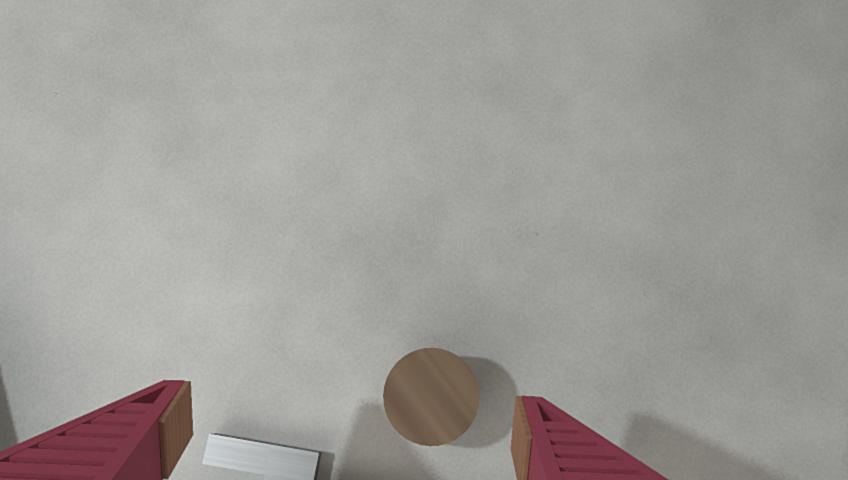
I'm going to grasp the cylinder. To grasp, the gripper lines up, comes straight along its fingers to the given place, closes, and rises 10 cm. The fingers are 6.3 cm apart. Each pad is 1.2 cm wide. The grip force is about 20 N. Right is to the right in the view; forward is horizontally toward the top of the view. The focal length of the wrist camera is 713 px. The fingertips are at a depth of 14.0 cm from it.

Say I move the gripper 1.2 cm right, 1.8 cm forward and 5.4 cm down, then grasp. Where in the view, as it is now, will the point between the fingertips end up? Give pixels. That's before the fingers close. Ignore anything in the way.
(412, 346)

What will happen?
It's held firmly, and lifts cleanly.
